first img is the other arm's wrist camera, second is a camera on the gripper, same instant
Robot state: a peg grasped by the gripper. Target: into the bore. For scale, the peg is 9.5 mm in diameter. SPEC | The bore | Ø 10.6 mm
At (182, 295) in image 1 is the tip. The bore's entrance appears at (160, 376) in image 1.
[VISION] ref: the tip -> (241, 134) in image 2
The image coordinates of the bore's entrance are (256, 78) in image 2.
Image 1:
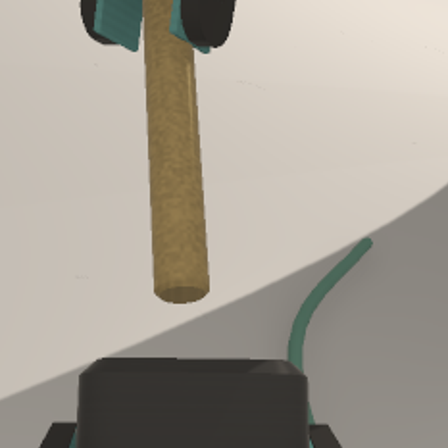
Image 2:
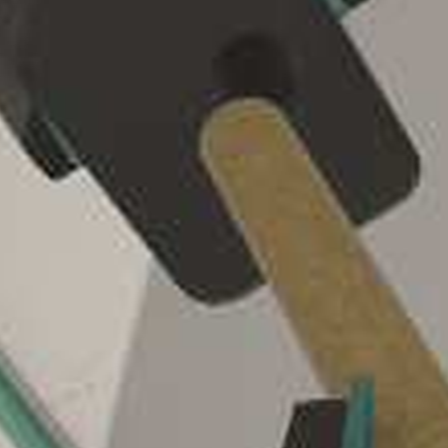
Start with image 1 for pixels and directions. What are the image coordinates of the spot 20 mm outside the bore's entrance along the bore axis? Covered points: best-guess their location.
(163, 261)

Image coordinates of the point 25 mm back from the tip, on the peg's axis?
(175, 166)

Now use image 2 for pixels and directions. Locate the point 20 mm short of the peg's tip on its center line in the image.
(300, 237)

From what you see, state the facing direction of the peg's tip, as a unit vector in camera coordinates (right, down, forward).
[-0.44, -0.52, 0.73]

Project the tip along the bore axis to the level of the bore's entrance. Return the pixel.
(223, 83)

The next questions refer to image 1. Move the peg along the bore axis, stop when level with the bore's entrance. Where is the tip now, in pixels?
(181, 375)

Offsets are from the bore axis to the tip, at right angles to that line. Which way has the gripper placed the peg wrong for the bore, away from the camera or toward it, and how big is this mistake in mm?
Toward the camera, 1.6 mm.

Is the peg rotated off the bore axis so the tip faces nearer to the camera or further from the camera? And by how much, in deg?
8° nearer

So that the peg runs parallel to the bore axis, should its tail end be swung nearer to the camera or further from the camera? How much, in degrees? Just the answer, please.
8° nearer

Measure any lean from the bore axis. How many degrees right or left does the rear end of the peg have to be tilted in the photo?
4° right.

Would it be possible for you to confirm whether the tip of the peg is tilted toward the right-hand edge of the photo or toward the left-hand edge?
It is tilted toward the right-hand edge.

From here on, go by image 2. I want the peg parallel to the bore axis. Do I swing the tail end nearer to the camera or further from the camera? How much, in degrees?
7° nearer

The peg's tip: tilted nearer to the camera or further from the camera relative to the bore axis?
Nearer
